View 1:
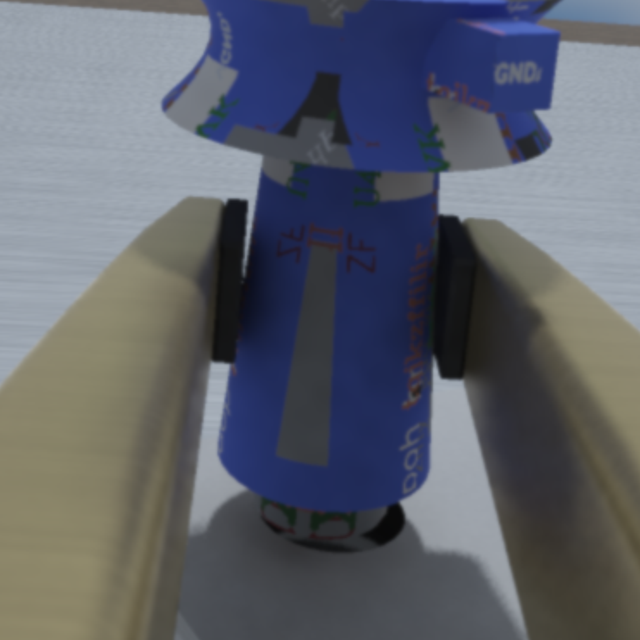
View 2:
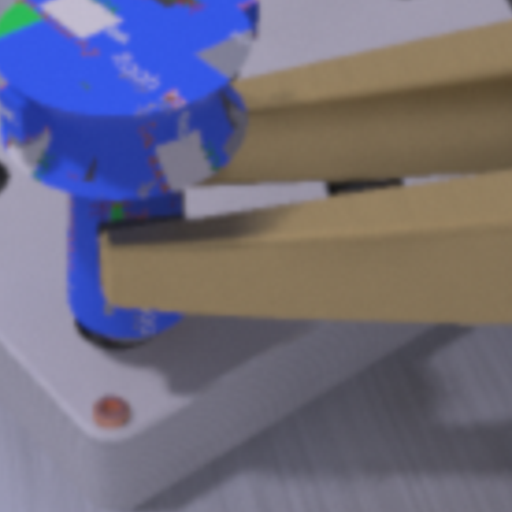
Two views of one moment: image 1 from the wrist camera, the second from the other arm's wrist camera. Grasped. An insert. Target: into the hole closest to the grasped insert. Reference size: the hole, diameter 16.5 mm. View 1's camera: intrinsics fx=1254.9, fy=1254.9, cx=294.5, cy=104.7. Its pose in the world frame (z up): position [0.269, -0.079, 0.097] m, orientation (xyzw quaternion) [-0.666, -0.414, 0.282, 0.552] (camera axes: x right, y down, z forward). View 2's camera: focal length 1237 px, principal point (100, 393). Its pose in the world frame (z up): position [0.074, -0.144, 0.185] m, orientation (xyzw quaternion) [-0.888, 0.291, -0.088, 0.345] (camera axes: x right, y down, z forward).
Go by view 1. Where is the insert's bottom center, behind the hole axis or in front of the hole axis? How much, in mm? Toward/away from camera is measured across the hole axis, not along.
2.4 mm in front
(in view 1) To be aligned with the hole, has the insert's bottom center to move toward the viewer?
No
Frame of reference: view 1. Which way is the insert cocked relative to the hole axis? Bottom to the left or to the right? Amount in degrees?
0°
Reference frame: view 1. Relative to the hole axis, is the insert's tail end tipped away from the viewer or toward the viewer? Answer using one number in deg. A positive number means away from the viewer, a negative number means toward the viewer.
0
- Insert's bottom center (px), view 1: (318, 502)
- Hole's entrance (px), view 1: (331, 509)
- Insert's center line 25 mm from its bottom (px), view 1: (339, 288)
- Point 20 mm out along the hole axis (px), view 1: (348, 343)
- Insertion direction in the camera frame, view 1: [-0.08, 0.97, 0.23]
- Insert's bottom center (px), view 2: (130, 315)
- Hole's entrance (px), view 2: (117, 318)
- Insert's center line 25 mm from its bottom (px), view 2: (126, 211)
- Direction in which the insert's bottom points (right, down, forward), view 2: [0.04, 0.66, 0.75]
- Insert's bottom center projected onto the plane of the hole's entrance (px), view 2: (131, 323)
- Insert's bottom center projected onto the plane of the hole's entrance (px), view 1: (317, 520)
